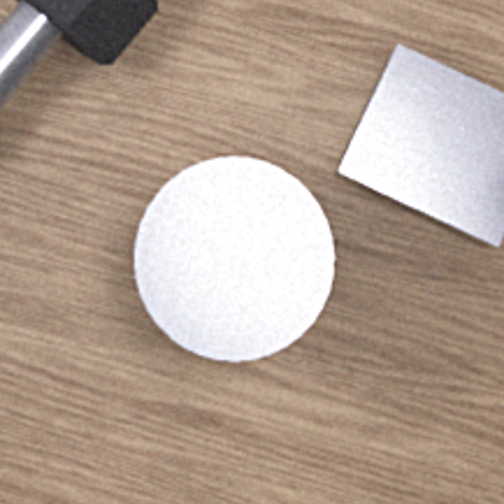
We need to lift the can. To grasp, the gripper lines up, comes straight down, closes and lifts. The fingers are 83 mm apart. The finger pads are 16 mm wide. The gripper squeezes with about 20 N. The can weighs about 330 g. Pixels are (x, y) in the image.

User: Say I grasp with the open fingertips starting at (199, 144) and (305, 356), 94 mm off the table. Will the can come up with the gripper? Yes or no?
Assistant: Yes
